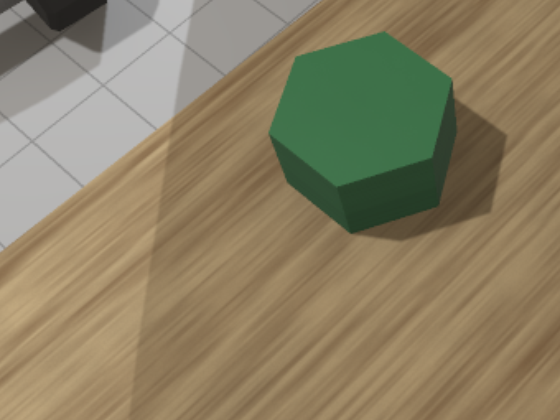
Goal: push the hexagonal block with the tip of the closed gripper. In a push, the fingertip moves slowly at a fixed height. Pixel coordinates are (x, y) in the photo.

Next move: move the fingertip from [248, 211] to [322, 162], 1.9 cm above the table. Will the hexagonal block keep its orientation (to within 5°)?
Yes.
